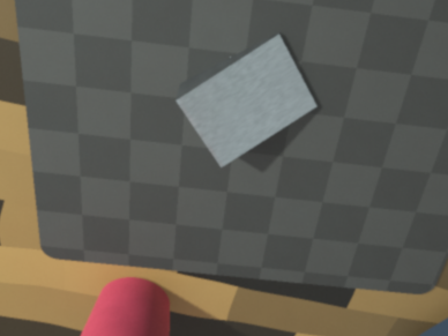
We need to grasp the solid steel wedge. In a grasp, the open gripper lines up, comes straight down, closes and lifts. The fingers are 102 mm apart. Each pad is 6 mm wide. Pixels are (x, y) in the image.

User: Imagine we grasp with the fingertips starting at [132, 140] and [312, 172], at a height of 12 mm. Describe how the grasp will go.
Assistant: A finger catches its edge, and pushes it aside.
